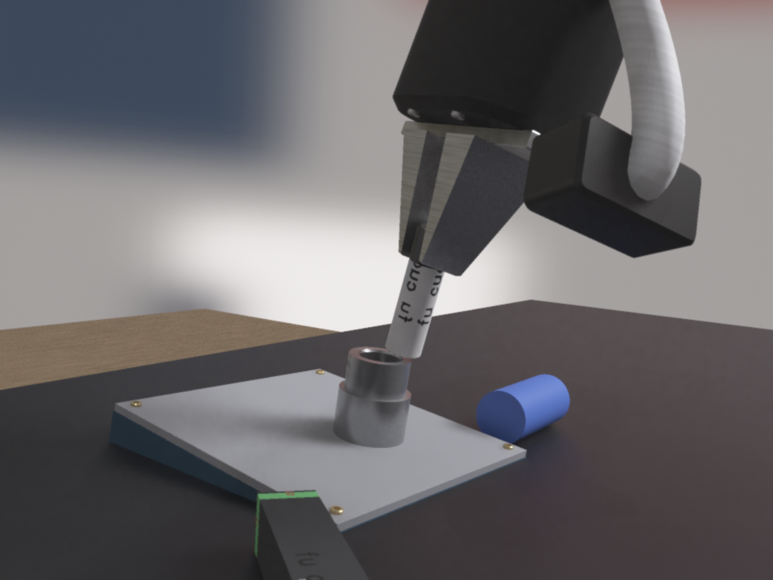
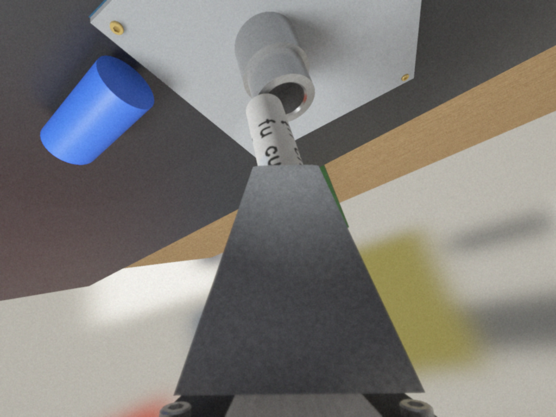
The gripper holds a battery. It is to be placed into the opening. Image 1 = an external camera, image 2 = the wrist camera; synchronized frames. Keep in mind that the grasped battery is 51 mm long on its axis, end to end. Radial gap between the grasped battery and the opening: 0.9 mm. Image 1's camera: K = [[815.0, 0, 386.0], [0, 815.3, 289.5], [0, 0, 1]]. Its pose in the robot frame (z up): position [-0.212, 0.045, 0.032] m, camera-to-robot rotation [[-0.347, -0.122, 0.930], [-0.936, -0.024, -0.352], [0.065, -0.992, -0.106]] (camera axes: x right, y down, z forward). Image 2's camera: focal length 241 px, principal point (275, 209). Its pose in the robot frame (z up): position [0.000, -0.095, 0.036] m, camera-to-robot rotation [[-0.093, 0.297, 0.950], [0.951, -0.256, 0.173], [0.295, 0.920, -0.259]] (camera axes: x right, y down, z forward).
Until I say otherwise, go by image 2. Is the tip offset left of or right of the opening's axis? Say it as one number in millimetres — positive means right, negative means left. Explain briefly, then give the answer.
Tip at (264, 110), opening at (285, 101)
Gap along the axis ≈ 2.3 mm
Pushed straight in, it lands at (262, 105)
Its miss has a component of 22.7 px left
Scale that way ≈ 2.57 px/mm
Offset = 22.7 / 2.57 = 8.8 mm
Answer: -8.8
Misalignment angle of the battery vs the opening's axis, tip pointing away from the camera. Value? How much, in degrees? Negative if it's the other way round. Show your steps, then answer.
If it were straight, the battery would be seen about 47° from end-on
It's seen about 38° from end-on
Its tail end leans 47 - 38 = 9° closer to the camera, so its tip points farther from the camera
Answer: 9
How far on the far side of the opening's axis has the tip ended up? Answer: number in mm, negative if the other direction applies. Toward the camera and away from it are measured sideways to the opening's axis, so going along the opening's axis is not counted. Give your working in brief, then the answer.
Image 2: tip at (264, 110), opening at (285, 101)
Image 1: tip at (402, 350), opening at (380, 355)
Let g be the gap along the axis, d the offset away from image 2's camera, and s the offset to the right in image 2
s ≈ -8.8 mm
In image 2 it looks -0.3 mm out along the axis: 0.73 g + 0.68 d + 0.04 s = -0.3
In image 1 it looks 3.2 mm out along the axis: 0.97 g + 0.19 d - 0.16 s = 3.2
Solving: g = 2.3 mm, d = -2.4 mm
Answer: -2.4
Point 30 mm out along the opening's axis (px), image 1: (391, 279)
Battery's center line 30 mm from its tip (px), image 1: (422, 279)
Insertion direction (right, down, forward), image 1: [-0.15, 0.97, 0.17]
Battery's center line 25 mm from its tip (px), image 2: (277, 157)
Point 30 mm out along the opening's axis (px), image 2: (308, 165)
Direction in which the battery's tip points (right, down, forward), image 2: [-0.21, -0.84, 0.50]
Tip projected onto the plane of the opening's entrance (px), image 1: (401, 356)
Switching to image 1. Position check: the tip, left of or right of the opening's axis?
Right
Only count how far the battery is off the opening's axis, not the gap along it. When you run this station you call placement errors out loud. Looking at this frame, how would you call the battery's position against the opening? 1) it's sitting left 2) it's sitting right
2
